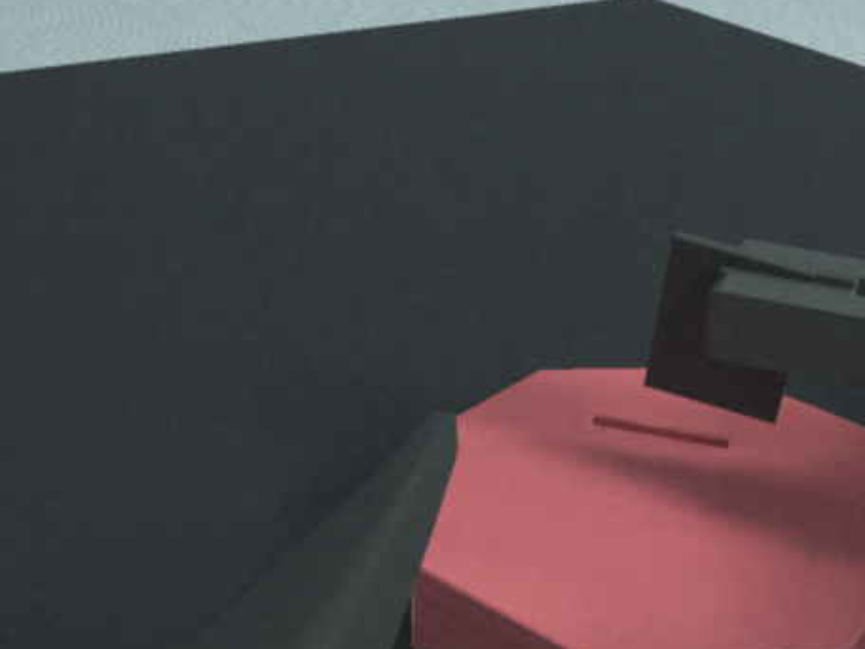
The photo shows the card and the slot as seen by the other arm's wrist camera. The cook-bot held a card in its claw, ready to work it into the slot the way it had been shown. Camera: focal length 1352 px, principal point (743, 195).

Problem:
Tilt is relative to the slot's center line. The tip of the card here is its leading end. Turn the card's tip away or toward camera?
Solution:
toward
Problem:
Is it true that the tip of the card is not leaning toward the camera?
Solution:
Yes
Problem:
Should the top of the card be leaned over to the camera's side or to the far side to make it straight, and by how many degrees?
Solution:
To the far side, 10 degrees.
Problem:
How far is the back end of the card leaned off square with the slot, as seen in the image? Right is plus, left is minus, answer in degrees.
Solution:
4°
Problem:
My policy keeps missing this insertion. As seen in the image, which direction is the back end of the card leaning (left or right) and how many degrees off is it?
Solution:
Right, 4 degrees
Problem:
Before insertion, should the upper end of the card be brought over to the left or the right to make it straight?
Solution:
left
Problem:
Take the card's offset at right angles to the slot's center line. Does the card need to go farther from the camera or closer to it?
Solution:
Farther from the camera, by 4.5 mm.
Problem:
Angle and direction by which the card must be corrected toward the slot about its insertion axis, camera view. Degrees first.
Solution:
2° counterclockwise
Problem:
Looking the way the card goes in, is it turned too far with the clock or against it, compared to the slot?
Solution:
With it
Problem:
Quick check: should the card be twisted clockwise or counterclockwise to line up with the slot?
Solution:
counterclockwise
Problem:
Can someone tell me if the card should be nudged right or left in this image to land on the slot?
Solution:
It should be nudged left.
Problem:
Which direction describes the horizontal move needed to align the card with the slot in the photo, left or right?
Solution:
Left
